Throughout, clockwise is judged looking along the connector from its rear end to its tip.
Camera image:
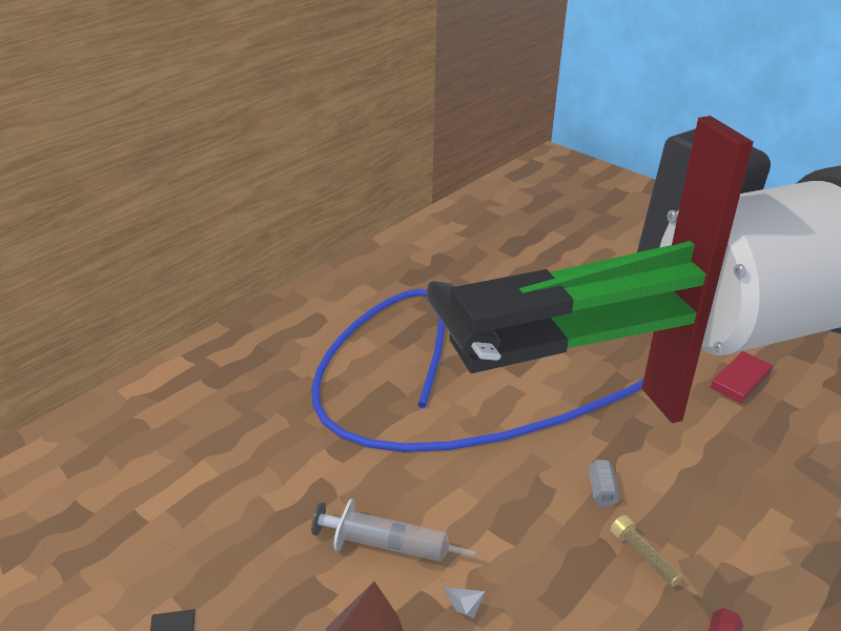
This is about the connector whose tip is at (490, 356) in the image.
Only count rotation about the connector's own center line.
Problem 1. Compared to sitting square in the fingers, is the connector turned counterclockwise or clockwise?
counterclockwise
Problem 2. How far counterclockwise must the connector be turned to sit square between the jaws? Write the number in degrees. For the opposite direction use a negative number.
-20
